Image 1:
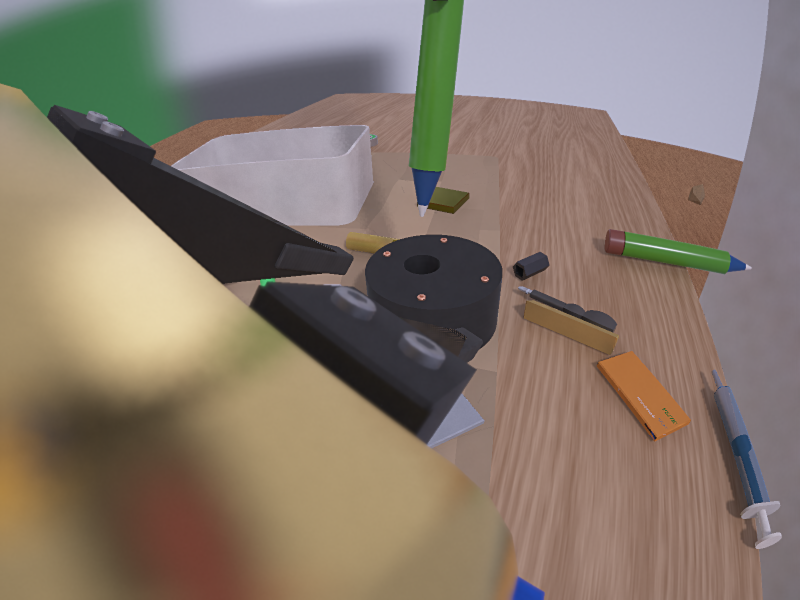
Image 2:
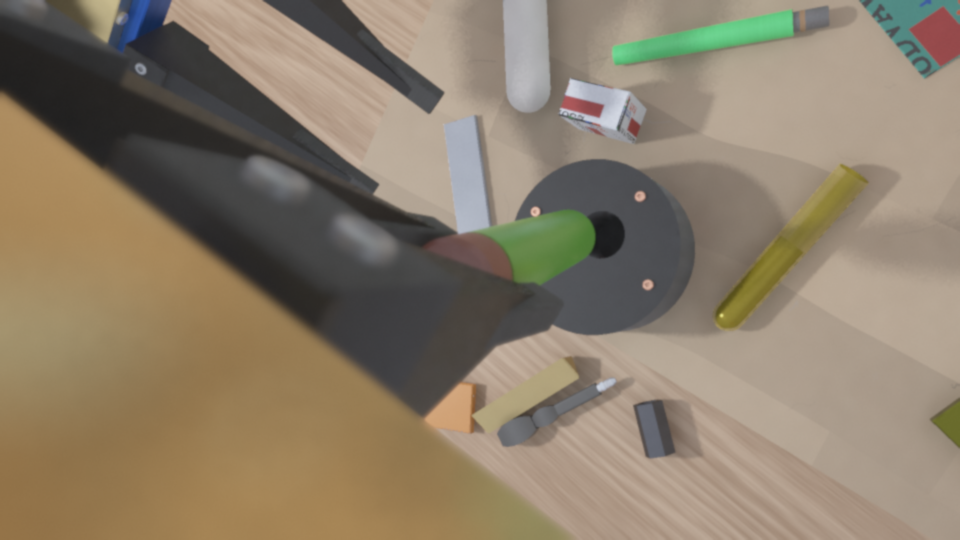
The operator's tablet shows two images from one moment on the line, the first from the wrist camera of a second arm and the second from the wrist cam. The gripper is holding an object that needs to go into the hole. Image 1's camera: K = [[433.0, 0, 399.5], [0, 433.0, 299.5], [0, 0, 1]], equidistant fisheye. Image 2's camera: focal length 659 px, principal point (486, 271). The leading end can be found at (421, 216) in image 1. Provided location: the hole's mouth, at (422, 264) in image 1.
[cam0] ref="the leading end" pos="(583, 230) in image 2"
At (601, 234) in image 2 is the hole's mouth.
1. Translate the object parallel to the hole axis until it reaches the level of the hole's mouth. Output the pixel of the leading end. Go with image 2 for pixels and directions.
(604, 236)
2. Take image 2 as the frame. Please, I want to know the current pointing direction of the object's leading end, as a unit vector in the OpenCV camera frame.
[0.34, -0.14, 0.93]
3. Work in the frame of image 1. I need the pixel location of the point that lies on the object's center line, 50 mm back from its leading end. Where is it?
(432, 116)
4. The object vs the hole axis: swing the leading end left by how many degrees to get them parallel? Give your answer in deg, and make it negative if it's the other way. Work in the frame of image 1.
-7.2
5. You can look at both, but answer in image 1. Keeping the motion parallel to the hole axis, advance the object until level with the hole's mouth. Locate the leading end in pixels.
(422, 262)
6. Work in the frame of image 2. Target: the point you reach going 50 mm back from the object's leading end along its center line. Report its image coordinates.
(549, 244)
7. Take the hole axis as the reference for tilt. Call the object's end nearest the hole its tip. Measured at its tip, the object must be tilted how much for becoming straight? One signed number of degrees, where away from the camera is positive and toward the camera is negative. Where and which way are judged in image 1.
+9.6°
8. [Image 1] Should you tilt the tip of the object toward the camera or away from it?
away
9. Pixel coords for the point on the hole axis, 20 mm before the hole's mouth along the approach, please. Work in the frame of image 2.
(585, 230)
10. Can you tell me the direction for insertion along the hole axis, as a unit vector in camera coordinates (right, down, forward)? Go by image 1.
[0.04, 0.80, 0.60]
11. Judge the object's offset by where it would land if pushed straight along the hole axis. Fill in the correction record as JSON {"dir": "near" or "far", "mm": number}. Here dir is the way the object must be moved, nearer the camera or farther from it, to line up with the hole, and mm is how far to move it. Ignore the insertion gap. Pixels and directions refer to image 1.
{"dir": "near", "mm": 1.7}
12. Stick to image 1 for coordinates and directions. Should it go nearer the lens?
Yes
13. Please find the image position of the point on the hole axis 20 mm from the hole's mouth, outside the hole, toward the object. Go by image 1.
(421, 230)
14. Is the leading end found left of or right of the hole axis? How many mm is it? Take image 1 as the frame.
right, 0.3 mm
